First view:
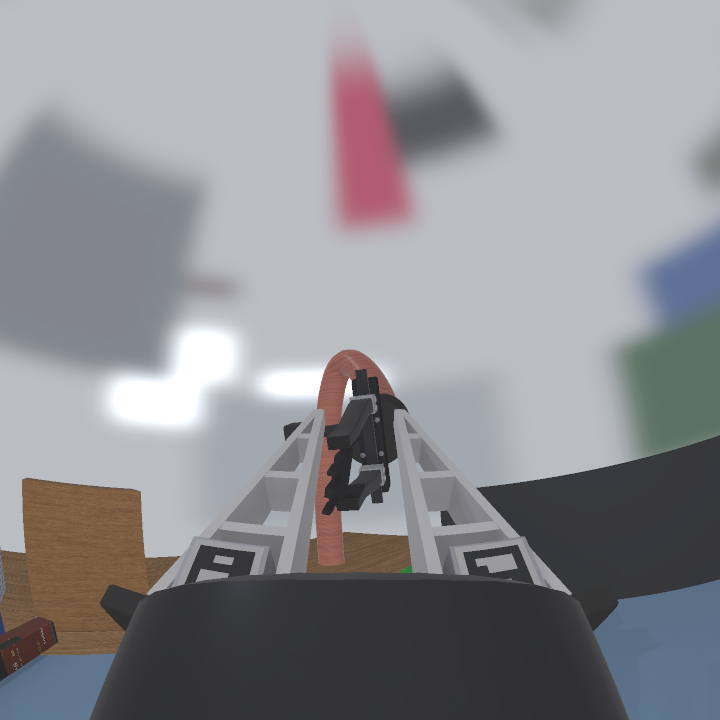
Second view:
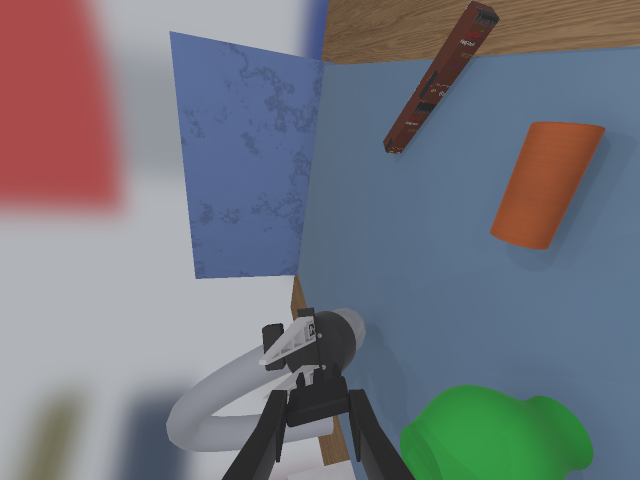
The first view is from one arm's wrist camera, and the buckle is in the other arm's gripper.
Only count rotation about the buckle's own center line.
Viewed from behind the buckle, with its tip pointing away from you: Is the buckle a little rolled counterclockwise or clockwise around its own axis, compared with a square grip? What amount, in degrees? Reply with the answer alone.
Counterclockwise, 15°

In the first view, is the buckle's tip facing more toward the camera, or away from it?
Toward

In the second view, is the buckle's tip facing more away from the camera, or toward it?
Away
